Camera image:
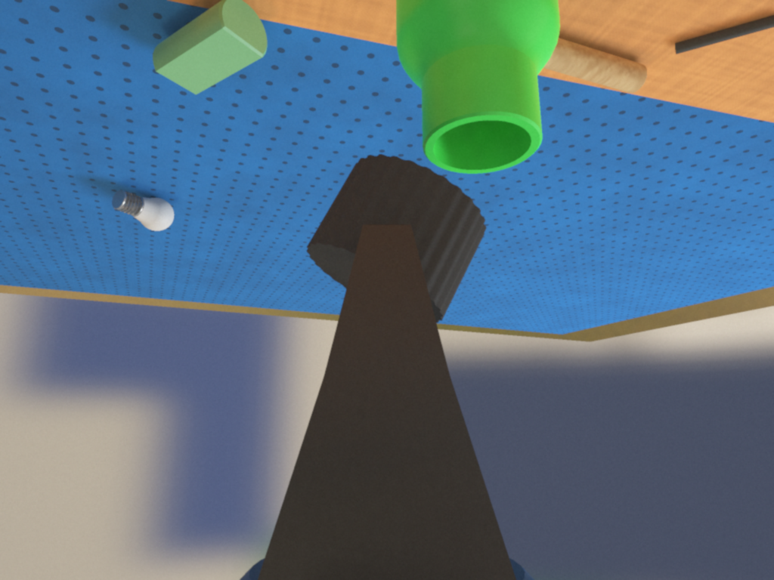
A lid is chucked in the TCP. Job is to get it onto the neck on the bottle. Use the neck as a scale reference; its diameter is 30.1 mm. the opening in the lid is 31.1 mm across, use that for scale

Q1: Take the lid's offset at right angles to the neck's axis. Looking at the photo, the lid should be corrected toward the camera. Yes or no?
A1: No
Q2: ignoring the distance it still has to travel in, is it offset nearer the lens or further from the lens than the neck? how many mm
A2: nearer the lens, 5.0 mm
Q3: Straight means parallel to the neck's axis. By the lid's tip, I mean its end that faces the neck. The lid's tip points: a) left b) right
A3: b
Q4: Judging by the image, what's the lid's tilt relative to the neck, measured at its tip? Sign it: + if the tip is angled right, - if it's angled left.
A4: 27°
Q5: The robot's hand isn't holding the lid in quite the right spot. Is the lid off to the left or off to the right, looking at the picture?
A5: It's off to the left.
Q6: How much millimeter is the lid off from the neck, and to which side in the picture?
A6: 16.1 mm to the left
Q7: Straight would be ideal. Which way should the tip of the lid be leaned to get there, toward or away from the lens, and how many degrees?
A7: Toward the lens, 5°
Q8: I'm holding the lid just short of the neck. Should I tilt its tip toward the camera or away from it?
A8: Toward the camera.
